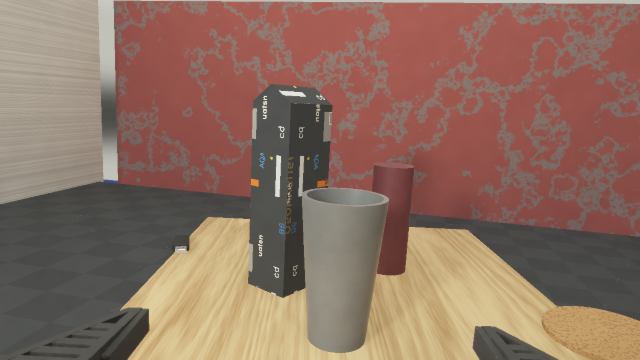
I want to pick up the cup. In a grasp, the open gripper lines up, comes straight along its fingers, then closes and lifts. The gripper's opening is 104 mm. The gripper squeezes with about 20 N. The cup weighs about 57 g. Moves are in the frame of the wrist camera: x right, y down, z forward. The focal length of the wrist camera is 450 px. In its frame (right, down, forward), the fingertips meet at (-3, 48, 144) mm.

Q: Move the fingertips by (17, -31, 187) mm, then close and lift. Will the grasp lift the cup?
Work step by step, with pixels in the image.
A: Open fingertips: (268, 198) and (410, 206)
Their height above the table: 100 mm
Way in: clear.
The fingers overlap it by 43 mm from their tips.
Width at the pads: 60 mm
Once gripped, the pads press on it about 5° from head-on.
Weight: about 57 g
Center of mass: (340, 269)
The pads can hold that.
Answer: Yes

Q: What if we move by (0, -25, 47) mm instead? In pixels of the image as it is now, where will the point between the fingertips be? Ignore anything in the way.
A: (313, 232)

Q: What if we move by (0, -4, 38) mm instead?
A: (313, 286)
